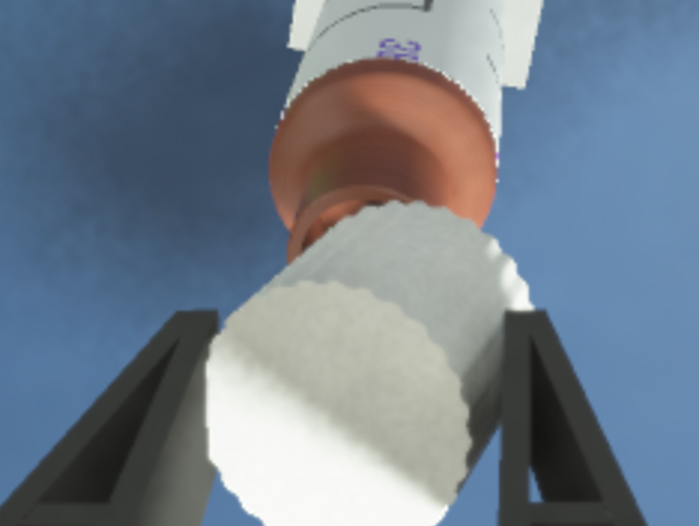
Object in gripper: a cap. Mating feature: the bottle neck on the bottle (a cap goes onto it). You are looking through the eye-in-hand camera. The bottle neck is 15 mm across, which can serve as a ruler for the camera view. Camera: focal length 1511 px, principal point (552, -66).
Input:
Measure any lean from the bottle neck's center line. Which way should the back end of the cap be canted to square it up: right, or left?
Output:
It should be canted right.
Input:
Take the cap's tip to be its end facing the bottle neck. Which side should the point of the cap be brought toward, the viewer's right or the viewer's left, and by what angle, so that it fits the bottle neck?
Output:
The viewer's left, 16°
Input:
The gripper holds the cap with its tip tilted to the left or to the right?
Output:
The tip is tilted to the right.
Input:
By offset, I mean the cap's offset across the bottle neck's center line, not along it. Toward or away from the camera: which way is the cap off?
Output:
Toward the camera
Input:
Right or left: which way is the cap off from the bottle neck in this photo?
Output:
It's off to the right.
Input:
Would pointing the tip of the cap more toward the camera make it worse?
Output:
No
